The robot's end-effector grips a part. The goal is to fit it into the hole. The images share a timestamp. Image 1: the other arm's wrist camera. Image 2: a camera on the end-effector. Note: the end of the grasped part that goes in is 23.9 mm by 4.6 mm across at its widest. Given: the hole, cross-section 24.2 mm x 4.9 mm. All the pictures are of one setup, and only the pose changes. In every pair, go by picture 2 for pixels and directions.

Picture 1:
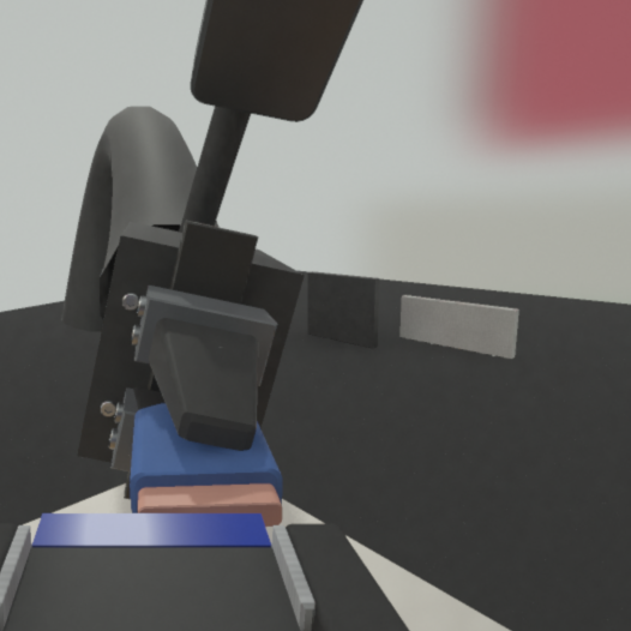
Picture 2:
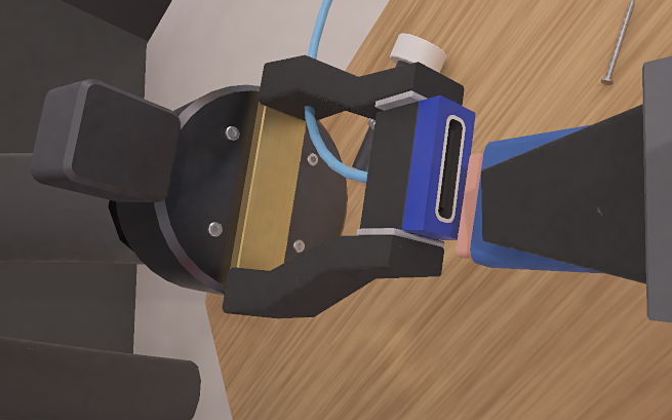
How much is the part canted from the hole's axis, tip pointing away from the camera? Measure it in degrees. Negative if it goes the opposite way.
0
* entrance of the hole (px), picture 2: [450, 168]
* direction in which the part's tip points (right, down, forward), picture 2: [-0.64, 0.01, 0.77]

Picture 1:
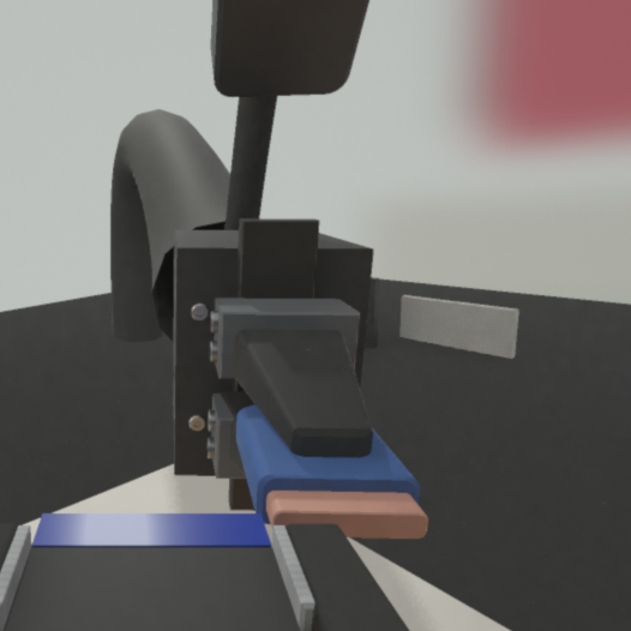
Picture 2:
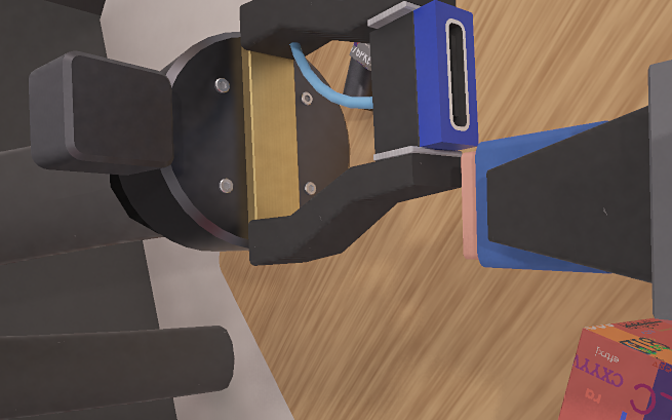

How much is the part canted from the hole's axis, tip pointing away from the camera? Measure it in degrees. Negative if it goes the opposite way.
+1
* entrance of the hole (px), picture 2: [457, 75]
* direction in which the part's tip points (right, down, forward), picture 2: [-0.64, 0.01, 0.77]

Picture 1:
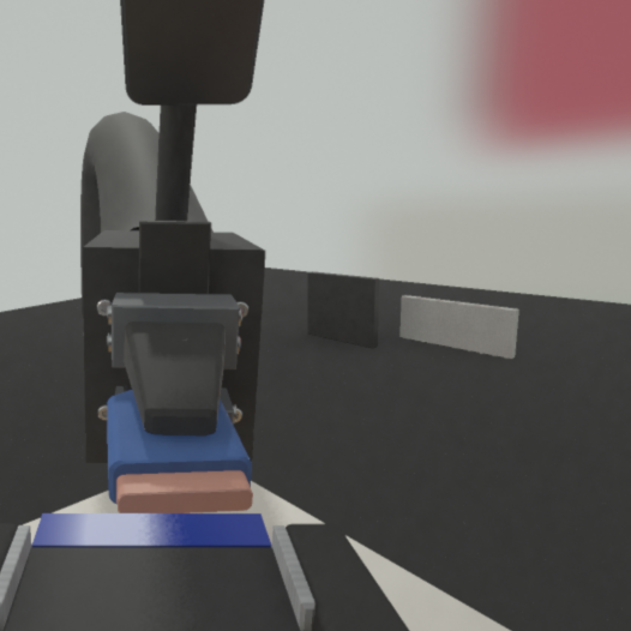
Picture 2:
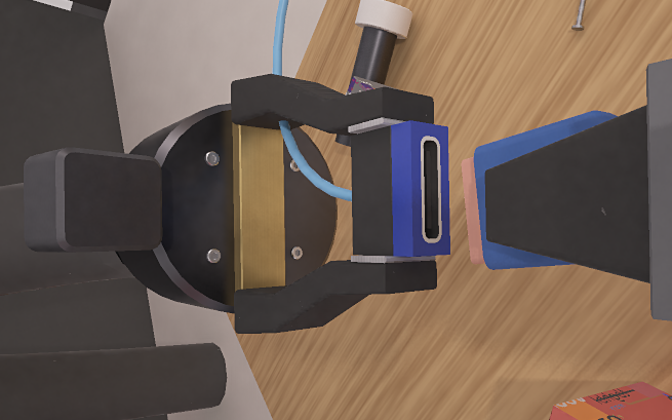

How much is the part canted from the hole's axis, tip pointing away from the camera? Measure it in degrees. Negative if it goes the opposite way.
+3
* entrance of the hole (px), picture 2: [431, 189]
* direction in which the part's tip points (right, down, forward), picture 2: [-0.59, 0.11, 0.80]

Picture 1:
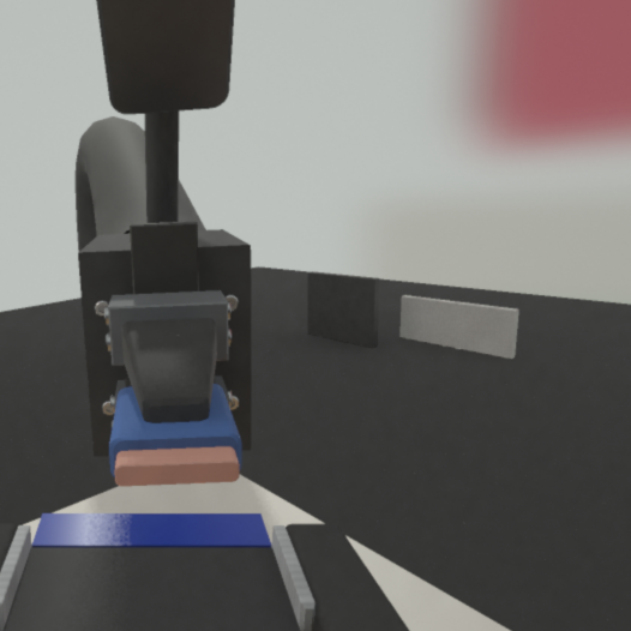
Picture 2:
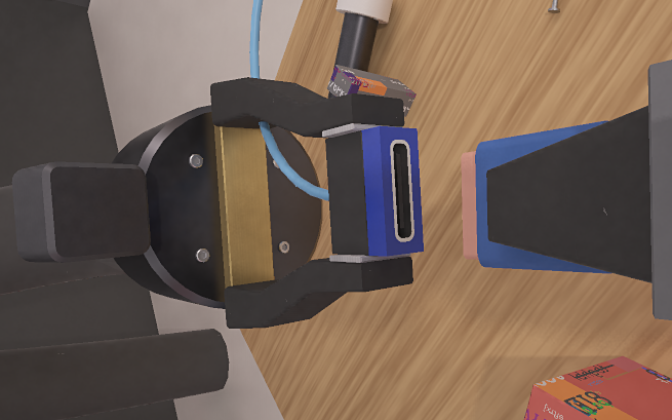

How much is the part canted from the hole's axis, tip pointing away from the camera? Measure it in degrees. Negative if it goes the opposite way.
0
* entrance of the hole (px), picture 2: [402, 190]
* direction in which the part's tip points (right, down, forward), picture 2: [-0.64, 0.01, 0.77]

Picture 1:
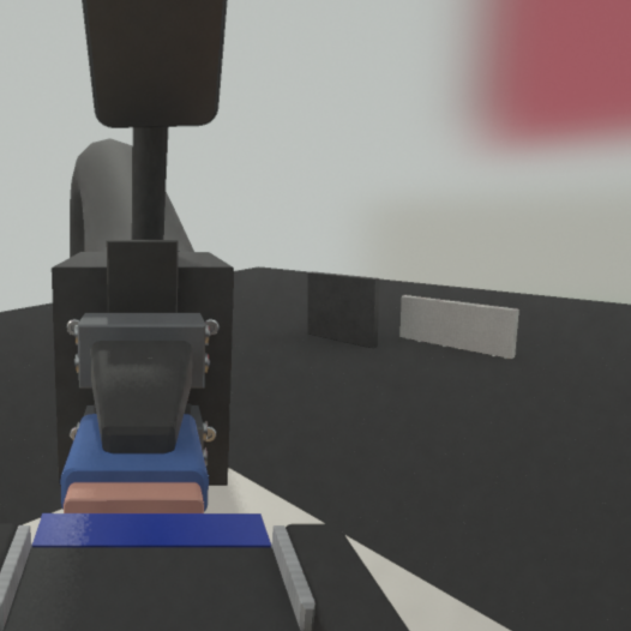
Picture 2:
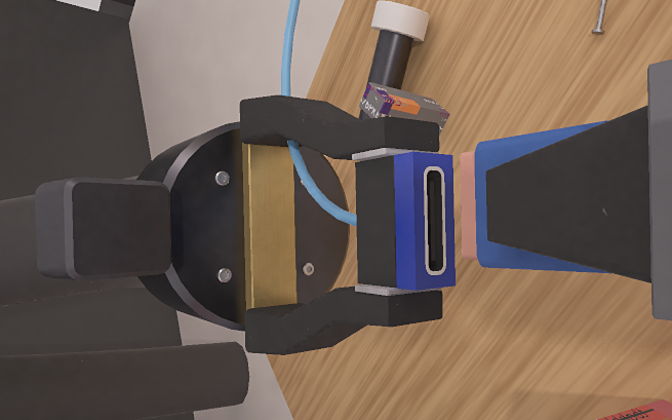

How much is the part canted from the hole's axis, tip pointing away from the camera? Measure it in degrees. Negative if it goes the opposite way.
-4
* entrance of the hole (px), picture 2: [434, 220]
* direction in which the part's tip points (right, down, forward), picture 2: [-0.65, 0.01, 0.76]

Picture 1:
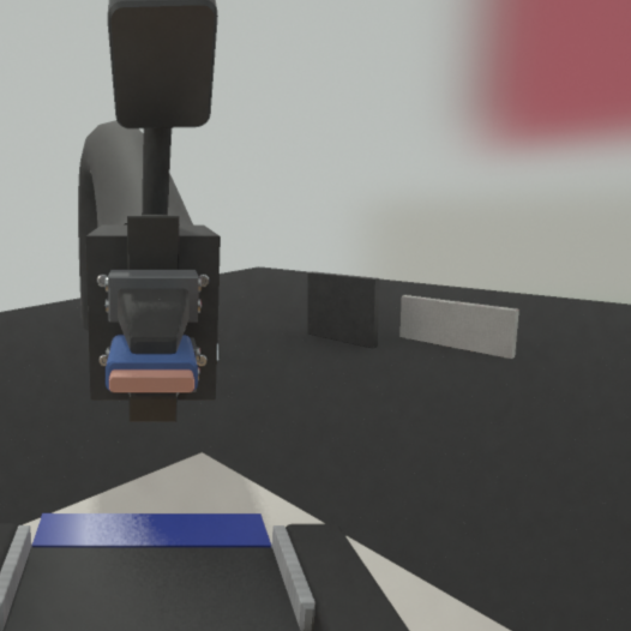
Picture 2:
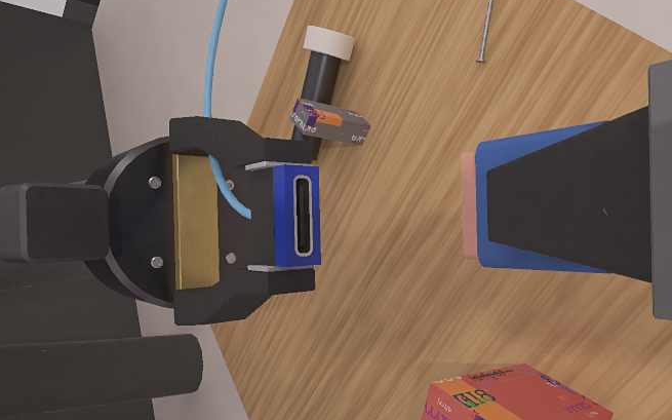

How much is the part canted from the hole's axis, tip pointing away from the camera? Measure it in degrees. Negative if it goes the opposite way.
0
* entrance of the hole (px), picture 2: [303, 215]
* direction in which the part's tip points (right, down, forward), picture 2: [-0.64, 0.01, 0.77]
